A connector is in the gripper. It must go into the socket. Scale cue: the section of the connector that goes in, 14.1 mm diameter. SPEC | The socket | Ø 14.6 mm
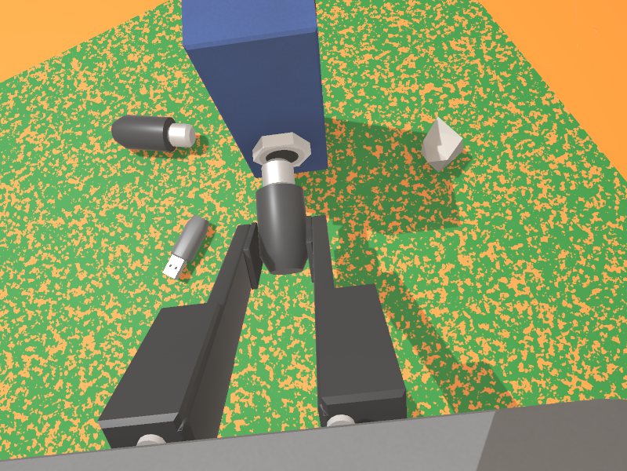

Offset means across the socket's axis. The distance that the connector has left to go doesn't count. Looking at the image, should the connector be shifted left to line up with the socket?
No

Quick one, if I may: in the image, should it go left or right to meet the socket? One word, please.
right

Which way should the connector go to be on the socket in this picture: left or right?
right
